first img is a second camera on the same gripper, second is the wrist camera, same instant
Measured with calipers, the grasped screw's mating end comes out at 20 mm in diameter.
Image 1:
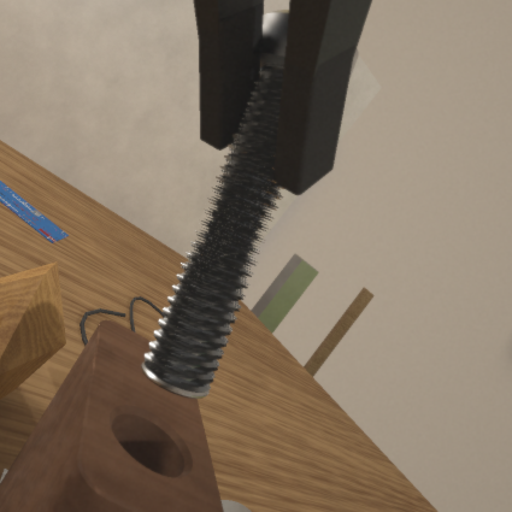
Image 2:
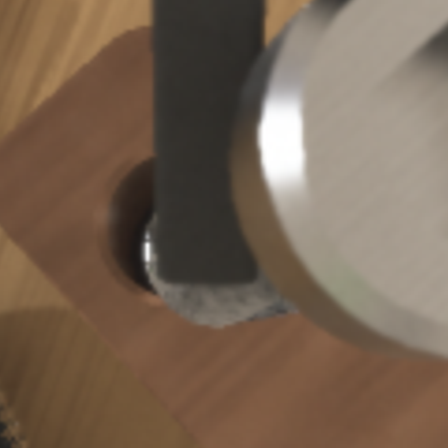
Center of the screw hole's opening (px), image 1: (151, 438)
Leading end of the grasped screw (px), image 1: (173, 381)
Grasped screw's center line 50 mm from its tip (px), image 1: (242, 204)
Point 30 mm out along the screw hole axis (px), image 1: (214, 334)
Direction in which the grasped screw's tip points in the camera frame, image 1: [-0.37, 0.92, -0.13]
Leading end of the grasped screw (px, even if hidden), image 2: (215, 253)
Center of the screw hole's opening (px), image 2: (179, 223)
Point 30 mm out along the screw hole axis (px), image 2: (173, 204)
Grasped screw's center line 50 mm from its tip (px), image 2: (304, 214)
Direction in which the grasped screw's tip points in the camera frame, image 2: [-0.18, 0.10, 0.98]
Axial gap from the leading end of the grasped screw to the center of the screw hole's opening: 12.3 mm
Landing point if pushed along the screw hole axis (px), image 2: (215, 258)
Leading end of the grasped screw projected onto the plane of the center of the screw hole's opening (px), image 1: (149, 421)
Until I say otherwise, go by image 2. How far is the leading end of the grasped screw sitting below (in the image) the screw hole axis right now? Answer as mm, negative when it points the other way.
4.9
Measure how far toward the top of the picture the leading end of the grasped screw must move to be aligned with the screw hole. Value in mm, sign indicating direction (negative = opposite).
4.9
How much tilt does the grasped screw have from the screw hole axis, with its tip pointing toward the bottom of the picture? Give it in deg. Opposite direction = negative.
1
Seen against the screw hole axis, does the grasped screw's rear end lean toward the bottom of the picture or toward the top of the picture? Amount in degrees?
Up, 1°
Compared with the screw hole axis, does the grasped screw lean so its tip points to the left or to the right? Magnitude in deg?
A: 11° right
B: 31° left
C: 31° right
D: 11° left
D
